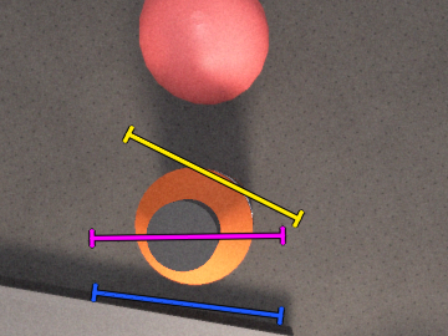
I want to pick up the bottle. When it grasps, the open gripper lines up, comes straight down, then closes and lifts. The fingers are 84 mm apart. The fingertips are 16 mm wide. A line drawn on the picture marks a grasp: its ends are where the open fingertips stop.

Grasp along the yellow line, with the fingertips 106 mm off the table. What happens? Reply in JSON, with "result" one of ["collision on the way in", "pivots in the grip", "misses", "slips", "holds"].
{"result": "slips"}
